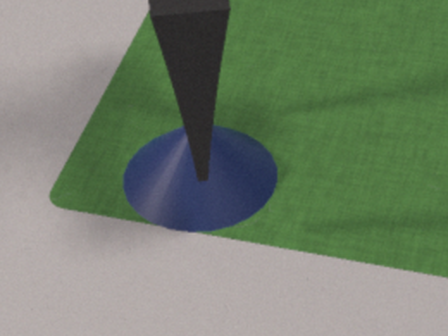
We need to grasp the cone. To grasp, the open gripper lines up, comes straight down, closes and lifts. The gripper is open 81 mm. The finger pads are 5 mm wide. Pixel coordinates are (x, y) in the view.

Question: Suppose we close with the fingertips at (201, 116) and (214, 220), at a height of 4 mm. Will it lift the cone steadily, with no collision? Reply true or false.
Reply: false
